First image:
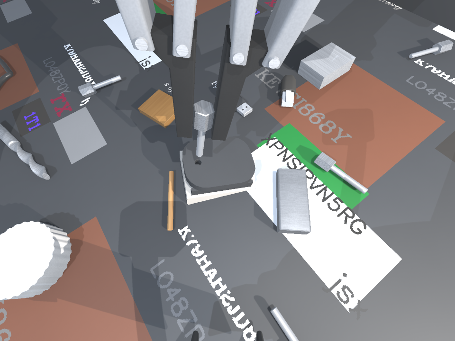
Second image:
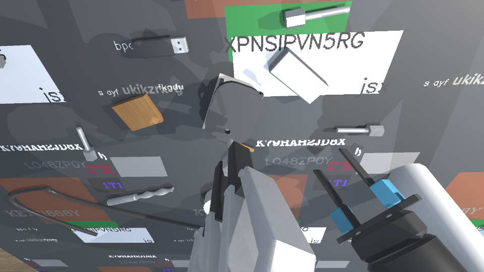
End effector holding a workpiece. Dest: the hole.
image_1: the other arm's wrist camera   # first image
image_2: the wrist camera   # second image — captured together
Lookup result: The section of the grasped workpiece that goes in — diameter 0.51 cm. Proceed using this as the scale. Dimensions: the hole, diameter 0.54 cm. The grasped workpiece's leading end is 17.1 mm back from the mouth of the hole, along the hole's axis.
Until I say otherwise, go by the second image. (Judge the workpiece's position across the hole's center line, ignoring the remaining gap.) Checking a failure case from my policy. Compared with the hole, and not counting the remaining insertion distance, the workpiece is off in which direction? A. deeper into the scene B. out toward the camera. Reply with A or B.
A
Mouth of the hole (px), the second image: (227, 131)
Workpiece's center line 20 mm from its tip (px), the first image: (201, 137)
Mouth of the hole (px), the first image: (198, 162)
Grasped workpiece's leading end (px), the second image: (230, 141)
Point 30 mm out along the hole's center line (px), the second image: (227, 146)
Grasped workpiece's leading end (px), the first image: (199, 154)

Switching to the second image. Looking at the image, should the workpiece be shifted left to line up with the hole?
Yes

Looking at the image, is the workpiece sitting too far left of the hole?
No

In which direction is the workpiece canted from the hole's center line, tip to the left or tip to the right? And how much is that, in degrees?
Unclear from this view: somewhere between 13° left and 23° right. I'd look again from closer, or from another side.
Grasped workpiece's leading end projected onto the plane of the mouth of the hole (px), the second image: (230, 132)

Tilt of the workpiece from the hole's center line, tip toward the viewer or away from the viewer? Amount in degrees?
Can't tell exactly from this view: probably between 15° toward and 19° away. I'd look again from closer, or from another side.
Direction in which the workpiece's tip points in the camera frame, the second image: [-0.05, -0.45, 0.89]
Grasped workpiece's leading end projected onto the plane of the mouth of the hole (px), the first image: (198, 165)
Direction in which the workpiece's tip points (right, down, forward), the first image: [-0.16, 0.50, 0.85]
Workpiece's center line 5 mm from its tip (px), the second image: (230, 143)

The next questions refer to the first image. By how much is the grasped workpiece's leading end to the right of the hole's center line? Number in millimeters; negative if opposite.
0
